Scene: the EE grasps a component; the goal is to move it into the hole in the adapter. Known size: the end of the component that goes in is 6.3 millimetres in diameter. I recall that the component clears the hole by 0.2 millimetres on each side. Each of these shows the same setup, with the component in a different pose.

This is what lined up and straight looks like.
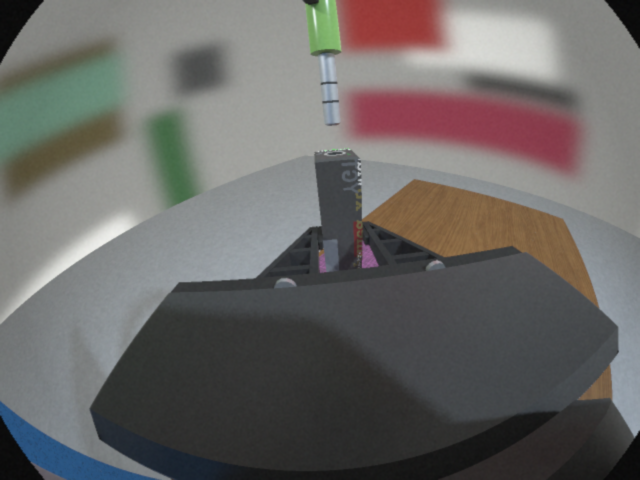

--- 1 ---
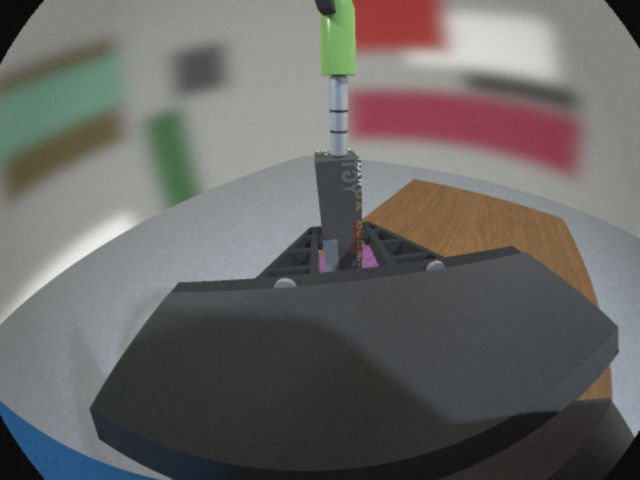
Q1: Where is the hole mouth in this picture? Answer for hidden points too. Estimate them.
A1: [334, 153]

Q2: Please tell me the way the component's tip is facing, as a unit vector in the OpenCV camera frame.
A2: [0.02, 0.80, 0.60]

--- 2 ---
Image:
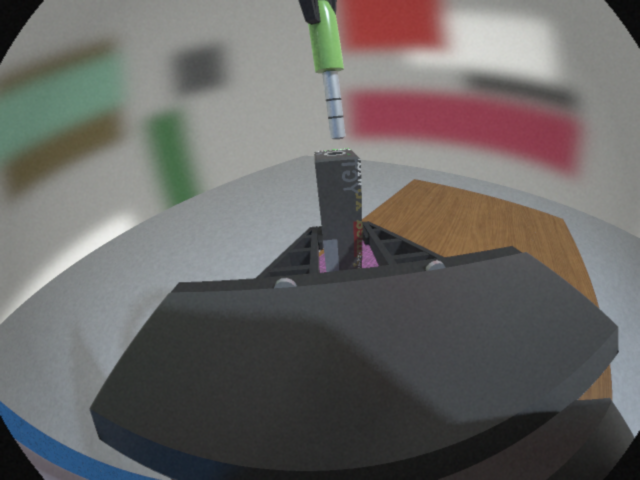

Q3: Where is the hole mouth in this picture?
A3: [334, 153]

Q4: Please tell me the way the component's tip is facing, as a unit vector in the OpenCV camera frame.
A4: [0.13, 0.85, 0.51]

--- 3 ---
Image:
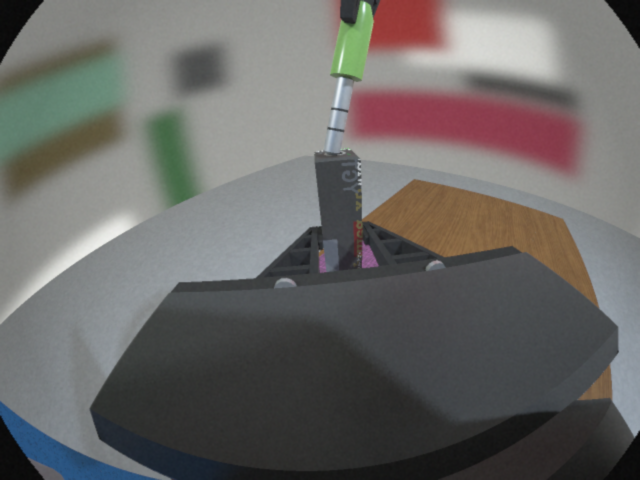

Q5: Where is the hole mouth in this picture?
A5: [334, 153]

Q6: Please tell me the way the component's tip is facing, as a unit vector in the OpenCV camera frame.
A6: [-0.17, 0.86, 0.48]

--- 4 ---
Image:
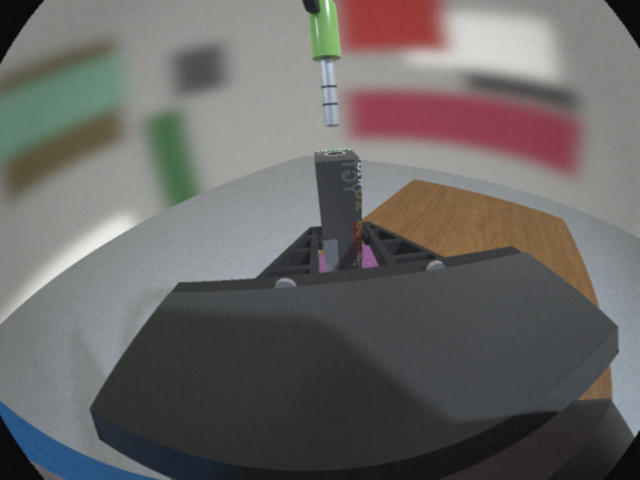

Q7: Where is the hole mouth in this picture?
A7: [334, 153]

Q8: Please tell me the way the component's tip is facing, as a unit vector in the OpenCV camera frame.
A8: [0.08, 0.86, 0.50]

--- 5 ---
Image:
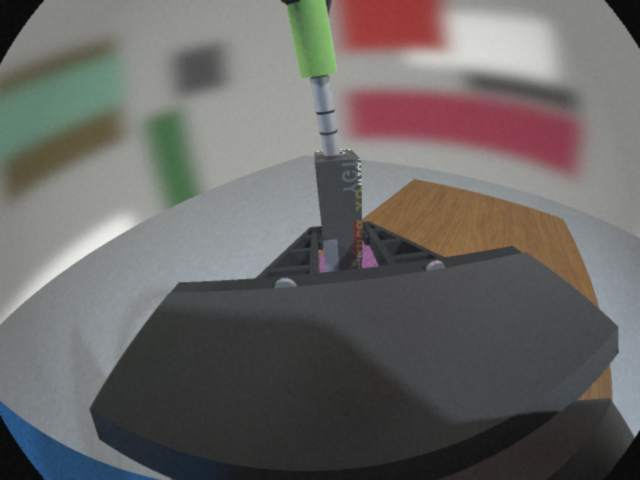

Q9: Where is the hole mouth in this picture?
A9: [334, 153]

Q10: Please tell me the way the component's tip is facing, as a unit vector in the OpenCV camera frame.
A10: [0.15, 0.70, 0.70]

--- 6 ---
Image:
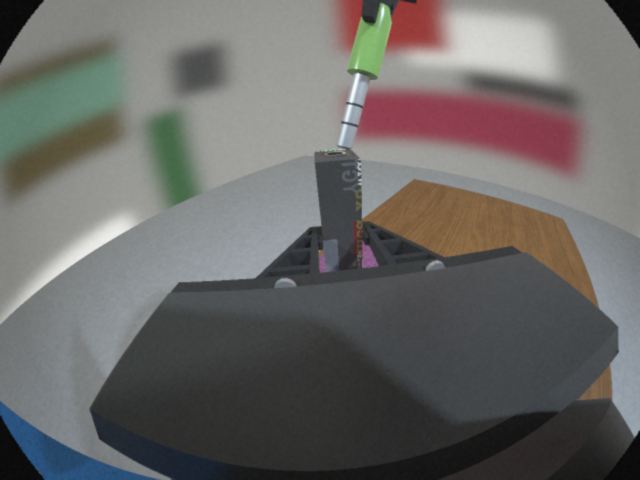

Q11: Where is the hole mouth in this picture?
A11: [334, 153]

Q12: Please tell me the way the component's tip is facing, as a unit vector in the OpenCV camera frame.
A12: [-0.22, 0.88, 0.43]

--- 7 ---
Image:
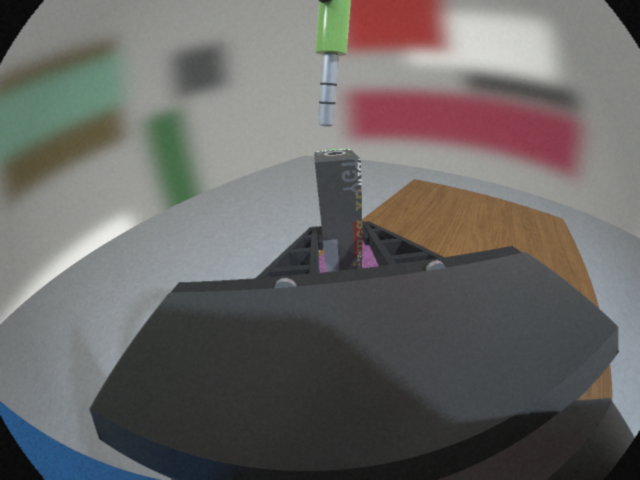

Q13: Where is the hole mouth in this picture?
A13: [334, 153]

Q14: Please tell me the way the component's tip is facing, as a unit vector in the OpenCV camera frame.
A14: [-0.06, 0.81, 0.58]
